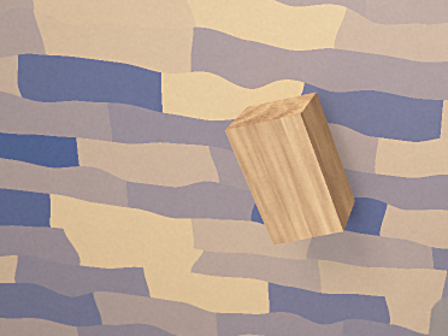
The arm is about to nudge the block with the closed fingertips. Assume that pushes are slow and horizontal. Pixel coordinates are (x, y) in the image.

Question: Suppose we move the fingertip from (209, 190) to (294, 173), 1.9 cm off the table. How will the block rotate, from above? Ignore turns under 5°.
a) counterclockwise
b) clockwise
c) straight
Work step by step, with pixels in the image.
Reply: In the image, it goes mostly right.
The center of mass is at (295, 168). Projected to the push's height, it's at (291, 174).
The push's line passes through the center of mass.
Pushing right, through the center of mass, slides it with almost no turn.
Answer: c
